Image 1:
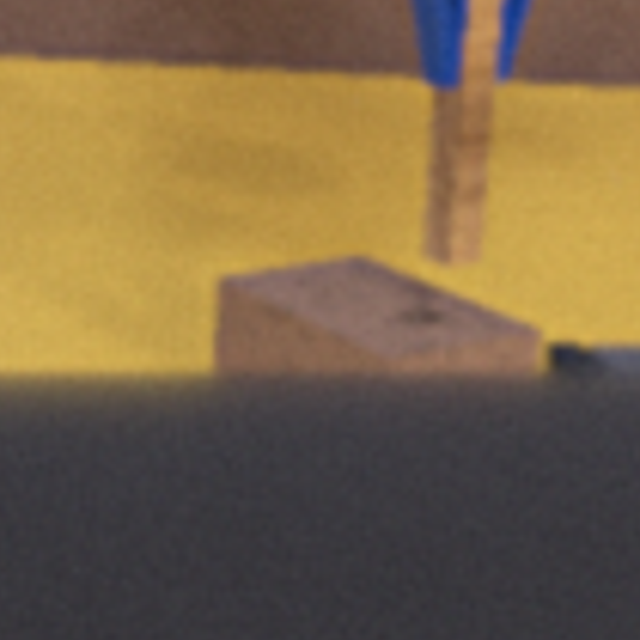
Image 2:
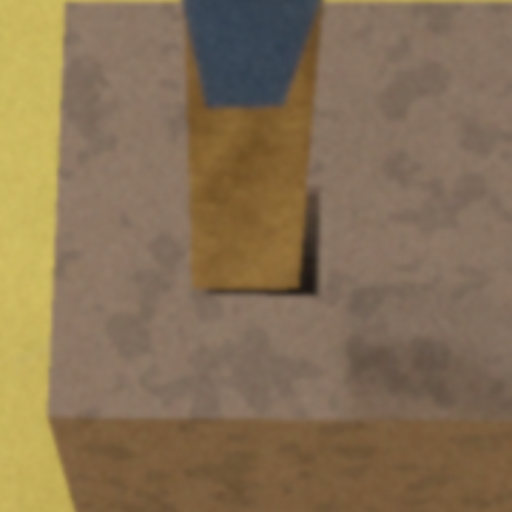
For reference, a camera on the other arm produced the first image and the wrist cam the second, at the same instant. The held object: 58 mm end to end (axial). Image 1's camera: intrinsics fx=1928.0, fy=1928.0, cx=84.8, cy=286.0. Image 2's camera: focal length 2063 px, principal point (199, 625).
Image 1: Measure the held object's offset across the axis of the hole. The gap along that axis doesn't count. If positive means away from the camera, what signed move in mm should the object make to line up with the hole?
-2.1 mm

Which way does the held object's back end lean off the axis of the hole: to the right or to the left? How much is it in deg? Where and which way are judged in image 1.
1.1° left

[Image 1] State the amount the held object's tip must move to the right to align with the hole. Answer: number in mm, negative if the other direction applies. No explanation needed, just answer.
-4.2

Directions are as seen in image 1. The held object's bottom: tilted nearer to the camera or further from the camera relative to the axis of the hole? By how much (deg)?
1.0° nearer

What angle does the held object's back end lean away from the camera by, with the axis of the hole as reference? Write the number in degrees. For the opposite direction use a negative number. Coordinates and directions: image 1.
+1.0
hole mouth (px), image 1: (421, 314)
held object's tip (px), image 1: (451, 259)
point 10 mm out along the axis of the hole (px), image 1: (426, 258)
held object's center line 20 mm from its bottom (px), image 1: (459, 143)
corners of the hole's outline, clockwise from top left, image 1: (387, 311), (423, 305), (454, 318), (418, 324)
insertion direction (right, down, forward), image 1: [-0.03, 0.95, 0.30]
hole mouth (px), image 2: (264, 241)
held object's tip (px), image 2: (244, 239)
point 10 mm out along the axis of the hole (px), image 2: (263, 175)
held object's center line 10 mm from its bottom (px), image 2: (246, 167)
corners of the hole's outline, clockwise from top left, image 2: (209, 190), (320, 190), (319, 293), (207, 292)
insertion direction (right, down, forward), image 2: [0.03, 0.26, 0.96]
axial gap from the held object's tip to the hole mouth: 9.6 mm
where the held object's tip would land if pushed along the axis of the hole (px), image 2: (245, 299)
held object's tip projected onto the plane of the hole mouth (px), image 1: (446, 313)
